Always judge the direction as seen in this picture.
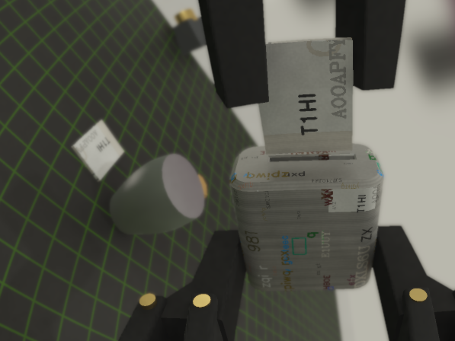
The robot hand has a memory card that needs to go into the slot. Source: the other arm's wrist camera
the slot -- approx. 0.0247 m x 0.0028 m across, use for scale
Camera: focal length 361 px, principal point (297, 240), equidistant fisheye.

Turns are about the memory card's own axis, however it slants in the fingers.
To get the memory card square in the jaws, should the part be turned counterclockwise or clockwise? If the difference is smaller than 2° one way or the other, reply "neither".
Counterclockwise
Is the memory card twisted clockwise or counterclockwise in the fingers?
Clockwise
